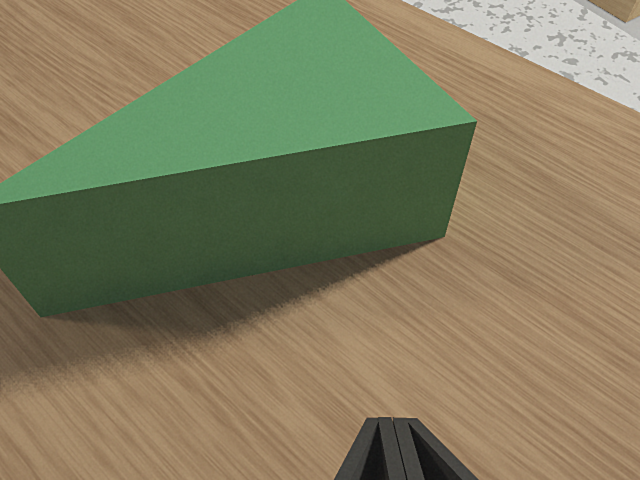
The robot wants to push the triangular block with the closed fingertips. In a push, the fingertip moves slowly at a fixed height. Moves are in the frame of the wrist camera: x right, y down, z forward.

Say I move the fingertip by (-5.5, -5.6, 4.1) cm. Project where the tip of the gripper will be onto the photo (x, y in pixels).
(123, 140)

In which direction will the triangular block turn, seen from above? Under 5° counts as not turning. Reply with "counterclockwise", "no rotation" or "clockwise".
clockwise

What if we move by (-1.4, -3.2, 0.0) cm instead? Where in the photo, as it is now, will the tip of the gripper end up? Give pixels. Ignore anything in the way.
(298, 248)

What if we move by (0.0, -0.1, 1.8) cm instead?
(379, 415)
